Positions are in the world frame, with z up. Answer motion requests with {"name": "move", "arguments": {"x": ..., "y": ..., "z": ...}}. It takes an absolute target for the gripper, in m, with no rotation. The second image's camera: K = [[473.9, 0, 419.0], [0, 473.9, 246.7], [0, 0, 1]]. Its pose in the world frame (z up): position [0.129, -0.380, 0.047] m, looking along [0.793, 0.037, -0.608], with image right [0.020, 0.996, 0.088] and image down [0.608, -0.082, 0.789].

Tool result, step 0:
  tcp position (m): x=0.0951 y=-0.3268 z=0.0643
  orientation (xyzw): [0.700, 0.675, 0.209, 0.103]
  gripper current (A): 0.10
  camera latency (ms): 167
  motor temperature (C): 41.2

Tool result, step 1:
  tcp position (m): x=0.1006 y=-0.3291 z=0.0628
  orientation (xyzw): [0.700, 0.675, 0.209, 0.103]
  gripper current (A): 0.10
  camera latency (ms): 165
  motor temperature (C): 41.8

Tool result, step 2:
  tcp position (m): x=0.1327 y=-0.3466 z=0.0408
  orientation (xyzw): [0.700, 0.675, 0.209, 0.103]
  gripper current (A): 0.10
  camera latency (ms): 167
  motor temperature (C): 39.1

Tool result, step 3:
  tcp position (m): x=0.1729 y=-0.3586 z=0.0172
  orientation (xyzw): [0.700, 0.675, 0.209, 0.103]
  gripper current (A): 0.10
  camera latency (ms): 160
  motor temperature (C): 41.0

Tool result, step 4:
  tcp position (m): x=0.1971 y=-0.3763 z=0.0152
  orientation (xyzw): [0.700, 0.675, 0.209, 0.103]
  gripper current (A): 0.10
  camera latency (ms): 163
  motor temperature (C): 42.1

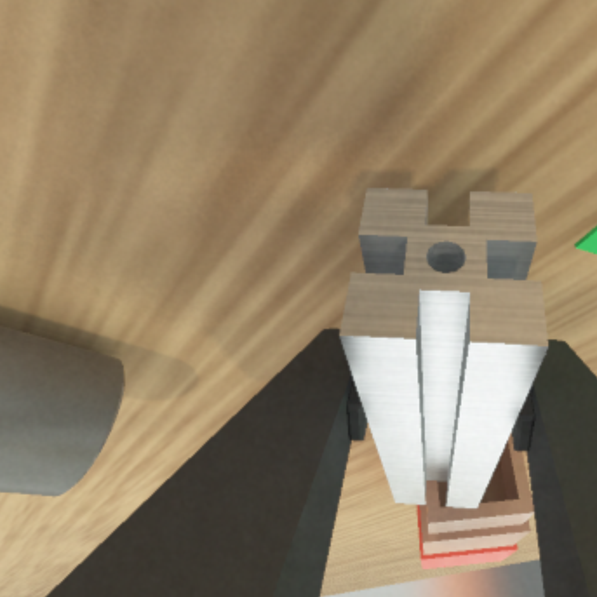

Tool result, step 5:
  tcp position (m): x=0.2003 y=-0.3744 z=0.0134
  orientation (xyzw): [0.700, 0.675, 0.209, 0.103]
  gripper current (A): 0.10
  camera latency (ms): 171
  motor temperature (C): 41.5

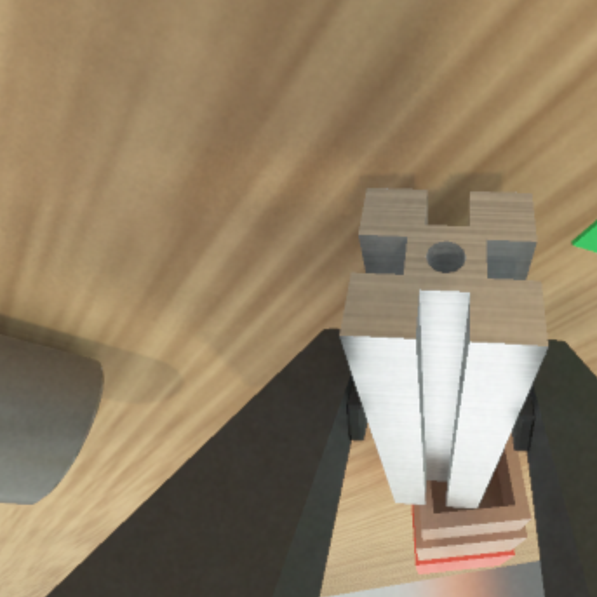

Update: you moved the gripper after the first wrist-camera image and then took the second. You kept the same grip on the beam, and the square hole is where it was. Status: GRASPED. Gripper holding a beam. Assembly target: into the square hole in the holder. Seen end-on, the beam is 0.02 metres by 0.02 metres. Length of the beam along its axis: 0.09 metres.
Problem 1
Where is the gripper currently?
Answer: x=0.2003 y=-0.3744 z=0.0134
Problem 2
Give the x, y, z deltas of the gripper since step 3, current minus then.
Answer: x=0.0274 y=-0.0158 z=-0.0038
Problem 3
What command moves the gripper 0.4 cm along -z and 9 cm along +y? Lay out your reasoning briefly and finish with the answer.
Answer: Now at x=0.2003 y=-0.3744 z=0.0134
Move by x=0.0000 y=0.0900 z=-0.0040
x: 0.2003 + 0.0000 = 0.2003
y: -0.3744 + 0.0900 = -0.2844
z: 0.0134 - 0.0040 = 0.0094
So: {"name": "move", "arguments": {"x": 0.2003, "y": -0.2844, "z": 0.0094}}
